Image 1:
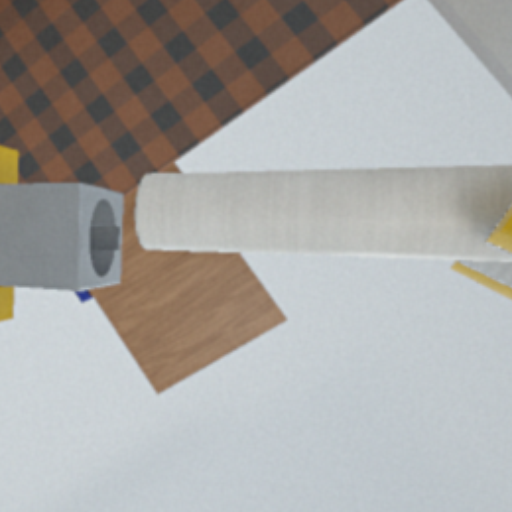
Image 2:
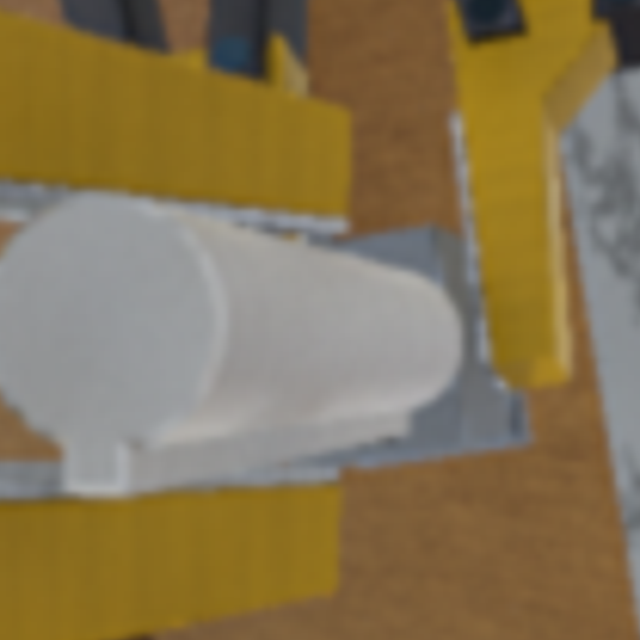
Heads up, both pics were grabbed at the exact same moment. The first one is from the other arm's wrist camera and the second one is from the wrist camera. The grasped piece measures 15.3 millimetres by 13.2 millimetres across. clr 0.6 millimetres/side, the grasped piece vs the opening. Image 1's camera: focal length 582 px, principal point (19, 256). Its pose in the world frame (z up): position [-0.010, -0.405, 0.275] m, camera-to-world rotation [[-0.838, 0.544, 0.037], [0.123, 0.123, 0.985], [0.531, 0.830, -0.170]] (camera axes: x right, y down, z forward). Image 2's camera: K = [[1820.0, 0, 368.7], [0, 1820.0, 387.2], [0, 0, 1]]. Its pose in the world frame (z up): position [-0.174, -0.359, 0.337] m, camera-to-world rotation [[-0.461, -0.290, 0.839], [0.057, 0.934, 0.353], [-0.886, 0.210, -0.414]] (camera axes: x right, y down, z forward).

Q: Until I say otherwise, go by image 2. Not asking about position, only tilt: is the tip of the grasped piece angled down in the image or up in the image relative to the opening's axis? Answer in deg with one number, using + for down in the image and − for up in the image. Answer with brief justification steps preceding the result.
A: Tip at (394, 340)
50 mm back along its center line: (259, 332)
If it were straight, that would be at (259, 332)
The difference has a component of 0.0 px up in the image
At about 14.83 px/mm, that's 0.0 / 14.83 = 0.0 mm
Its tail end leans asin(0.0 / 50) = 0° that way
Answer: 0
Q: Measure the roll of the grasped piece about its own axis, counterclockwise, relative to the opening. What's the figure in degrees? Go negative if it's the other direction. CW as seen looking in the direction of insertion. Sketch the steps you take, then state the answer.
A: Across its tip, its midline runs from (392, 416) to (396, 265)
Matched to the opening, that would run from (405, 415) to (382, 266)
So it's rolled about 10° clockwise
Answer: -10
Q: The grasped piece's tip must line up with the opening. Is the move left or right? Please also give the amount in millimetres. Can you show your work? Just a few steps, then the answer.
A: Tip at (394, 340), opening at (360, 350)
Gap along the axis ≈ 7.6 mm
Pushed straight in, it lands at (408, 341)
Its miss has a component of 47.3 px right
Scale that way ≈ 9.94 px/mm
Offset = 47.3 / 9.94 = 4.8 mm
Answer: Left, 4.8 mm
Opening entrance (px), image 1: (103, 237)
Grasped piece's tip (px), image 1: (145, 211)
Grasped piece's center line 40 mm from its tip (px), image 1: (417, 212)
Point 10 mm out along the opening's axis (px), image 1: (157, 239)
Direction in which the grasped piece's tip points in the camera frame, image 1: [-0.88, -0.04, 0.47]
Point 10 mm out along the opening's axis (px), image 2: (339, 349)
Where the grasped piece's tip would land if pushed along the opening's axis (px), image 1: (104, 211)
